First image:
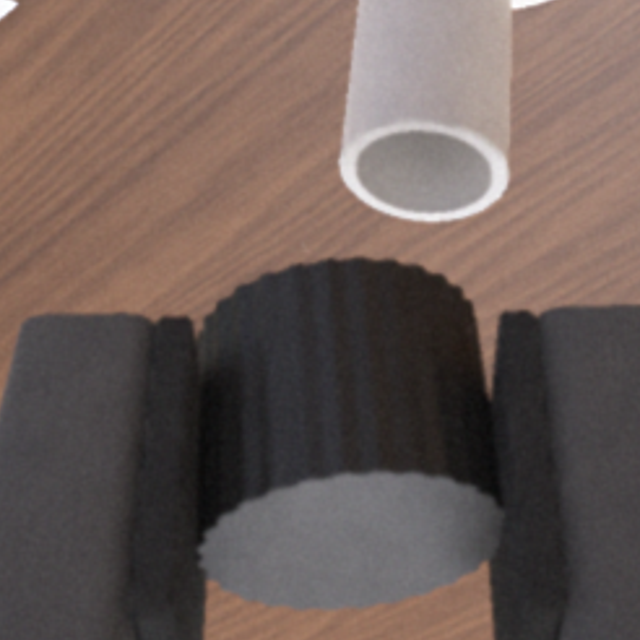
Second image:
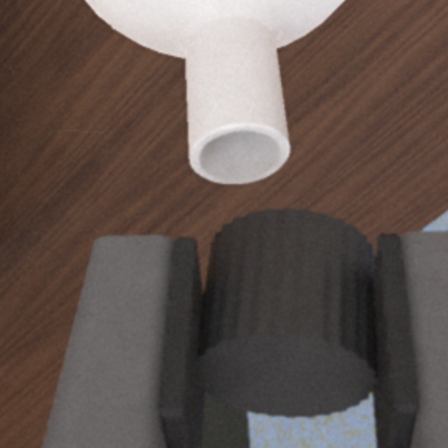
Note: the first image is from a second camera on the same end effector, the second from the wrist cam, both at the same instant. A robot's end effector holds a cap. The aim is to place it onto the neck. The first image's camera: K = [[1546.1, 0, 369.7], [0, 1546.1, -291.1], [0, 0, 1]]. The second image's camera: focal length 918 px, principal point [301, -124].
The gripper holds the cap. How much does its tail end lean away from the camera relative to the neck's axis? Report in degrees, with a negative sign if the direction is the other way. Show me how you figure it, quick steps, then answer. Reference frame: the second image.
If it were straight, the cap would be seen about 61° from end-on
It's seen about 60° from end-on
Its tail end leans 61 - 60 = 1° nearer to the camera, so its leading end points further from the camera
Answer: -1
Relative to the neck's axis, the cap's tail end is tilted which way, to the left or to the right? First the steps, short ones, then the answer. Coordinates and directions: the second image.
Leading end at [292, 254]
10 mm back along its center line: [287, 345]
If it were straight, that would be at [304, 345]
The difference has a component of 17.1 px to the left
At about 9.69 px/mm, that's 17.1 / 9.69 = 1.8 mm
Its tail end leans asin(1.8 / 10) = 10° that way, so its leading end points to the right
Answer: left
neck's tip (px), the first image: [423, 173]
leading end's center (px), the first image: [337, 334]
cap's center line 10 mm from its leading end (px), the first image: [349, 489]
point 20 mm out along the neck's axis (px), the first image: [404, 446]
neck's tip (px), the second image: [240, 156]
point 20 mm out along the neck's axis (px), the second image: [254, 318]
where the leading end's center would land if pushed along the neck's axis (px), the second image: [280, 154]
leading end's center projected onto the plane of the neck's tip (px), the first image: [356, 164]
